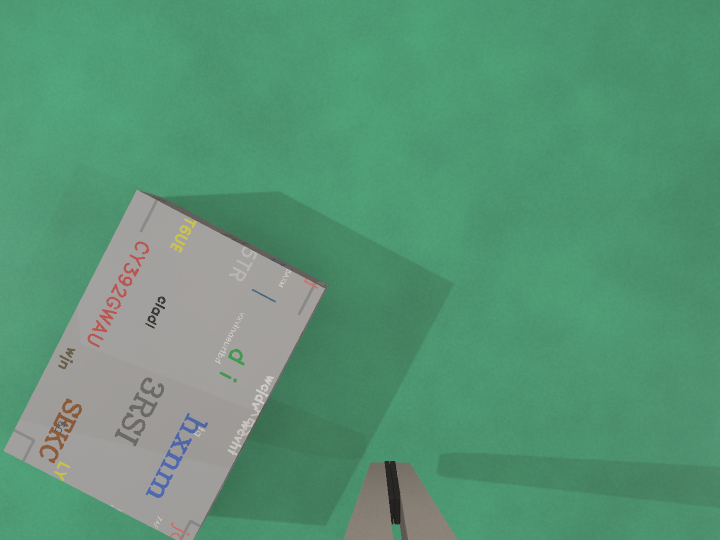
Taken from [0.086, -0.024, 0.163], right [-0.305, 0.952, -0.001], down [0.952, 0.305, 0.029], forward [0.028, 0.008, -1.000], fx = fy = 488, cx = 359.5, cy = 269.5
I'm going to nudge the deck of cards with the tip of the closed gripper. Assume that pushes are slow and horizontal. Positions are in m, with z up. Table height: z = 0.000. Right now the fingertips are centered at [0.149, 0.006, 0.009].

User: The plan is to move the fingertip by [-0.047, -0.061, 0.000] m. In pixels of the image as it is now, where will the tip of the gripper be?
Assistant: [251, 274]

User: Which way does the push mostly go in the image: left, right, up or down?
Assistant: up

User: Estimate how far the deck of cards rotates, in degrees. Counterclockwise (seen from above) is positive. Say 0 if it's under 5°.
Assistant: 30

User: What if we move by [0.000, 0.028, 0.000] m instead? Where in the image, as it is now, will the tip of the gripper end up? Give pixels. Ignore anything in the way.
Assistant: [474, 499]

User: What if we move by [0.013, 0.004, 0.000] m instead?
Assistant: [388, 513]

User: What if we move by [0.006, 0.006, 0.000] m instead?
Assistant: [401, 496]
